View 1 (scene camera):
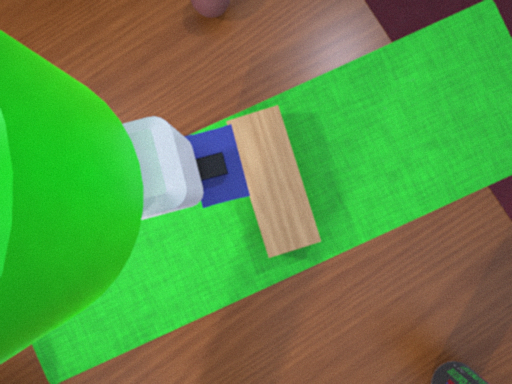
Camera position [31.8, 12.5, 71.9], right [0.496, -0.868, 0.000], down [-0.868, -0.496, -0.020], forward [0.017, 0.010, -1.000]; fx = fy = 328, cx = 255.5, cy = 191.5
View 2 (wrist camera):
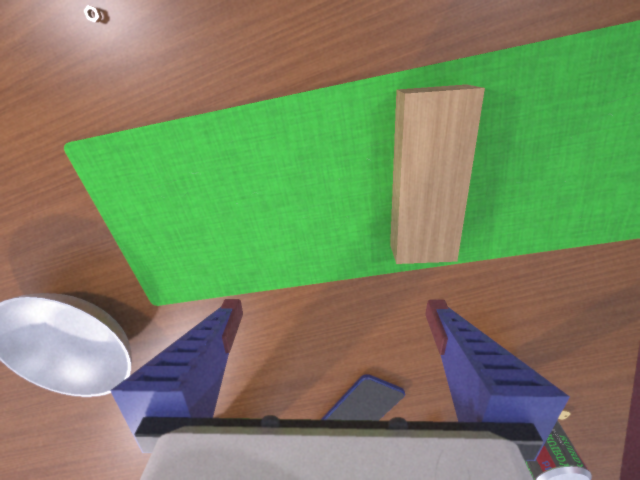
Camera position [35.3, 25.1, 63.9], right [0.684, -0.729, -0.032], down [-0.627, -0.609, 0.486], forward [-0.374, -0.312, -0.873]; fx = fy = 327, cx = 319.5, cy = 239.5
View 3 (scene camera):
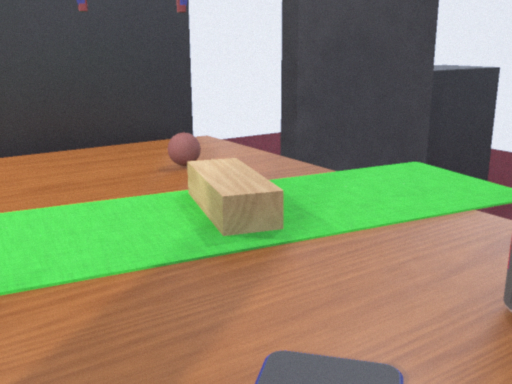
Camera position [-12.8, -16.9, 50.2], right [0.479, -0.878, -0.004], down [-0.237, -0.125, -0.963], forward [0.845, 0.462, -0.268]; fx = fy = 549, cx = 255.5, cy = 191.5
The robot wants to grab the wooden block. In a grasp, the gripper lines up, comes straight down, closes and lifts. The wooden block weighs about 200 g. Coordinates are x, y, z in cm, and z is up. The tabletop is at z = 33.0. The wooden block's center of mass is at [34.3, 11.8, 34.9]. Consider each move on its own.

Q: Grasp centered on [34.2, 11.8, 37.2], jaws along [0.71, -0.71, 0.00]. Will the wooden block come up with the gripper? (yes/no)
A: no

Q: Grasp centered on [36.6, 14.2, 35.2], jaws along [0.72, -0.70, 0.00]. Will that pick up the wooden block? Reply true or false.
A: true

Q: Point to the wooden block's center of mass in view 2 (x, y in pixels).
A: [428, 180]

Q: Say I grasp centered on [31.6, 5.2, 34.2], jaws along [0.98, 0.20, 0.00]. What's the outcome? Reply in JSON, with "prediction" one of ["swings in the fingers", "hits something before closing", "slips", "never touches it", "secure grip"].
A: {"prediction": "slips"}

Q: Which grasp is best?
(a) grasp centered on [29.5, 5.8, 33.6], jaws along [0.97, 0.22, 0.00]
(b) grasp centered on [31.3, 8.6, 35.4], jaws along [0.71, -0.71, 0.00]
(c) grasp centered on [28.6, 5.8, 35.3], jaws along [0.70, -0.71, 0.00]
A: (b)

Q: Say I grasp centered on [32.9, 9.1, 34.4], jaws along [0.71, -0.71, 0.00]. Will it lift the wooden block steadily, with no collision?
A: Yes

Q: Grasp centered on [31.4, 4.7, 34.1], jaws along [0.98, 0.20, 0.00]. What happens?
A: It slips out as the fingers close.

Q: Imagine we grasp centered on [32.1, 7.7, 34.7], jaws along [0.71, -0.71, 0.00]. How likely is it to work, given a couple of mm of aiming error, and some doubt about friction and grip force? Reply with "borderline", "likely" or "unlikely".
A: borderline

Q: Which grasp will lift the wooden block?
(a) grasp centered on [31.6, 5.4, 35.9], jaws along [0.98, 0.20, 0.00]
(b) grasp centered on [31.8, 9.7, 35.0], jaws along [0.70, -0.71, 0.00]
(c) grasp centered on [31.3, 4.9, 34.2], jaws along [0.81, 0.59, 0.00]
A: (b)
